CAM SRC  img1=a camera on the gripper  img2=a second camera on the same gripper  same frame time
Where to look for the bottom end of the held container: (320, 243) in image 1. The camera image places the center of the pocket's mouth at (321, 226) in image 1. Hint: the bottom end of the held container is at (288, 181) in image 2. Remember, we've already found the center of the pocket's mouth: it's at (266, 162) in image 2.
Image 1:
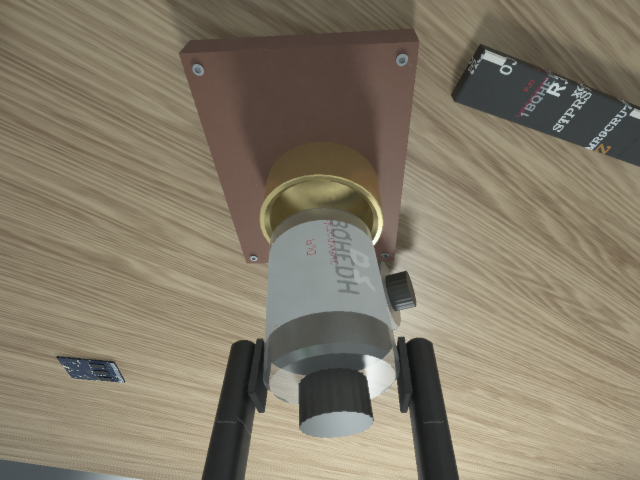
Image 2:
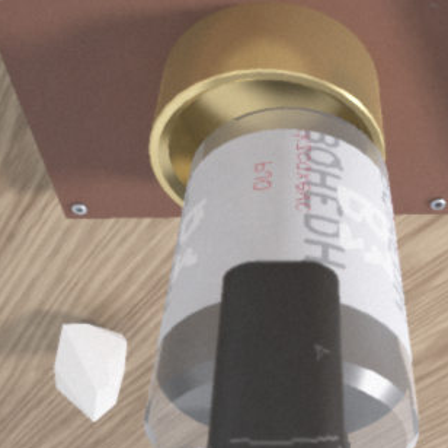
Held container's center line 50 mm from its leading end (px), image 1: (330, 353)
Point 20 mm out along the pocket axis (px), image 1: (319, 262)
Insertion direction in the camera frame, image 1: [0.02, -0.72, 0.70]
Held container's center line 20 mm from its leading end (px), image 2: (286, 250)
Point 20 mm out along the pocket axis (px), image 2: (263, 234)
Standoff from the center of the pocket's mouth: 5.3 mm
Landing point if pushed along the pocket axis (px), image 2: (288, 163)
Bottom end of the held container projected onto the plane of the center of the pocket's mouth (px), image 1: (321, 234)

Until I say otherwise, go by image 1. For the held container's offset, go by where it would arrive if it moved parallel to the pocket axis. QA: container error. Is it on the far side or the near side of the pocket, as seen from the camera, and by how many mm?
Far side, 4.8 mm

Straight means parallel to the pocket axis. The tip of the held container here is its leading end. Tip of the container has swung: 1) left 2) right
1

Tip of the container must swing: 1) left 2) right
2
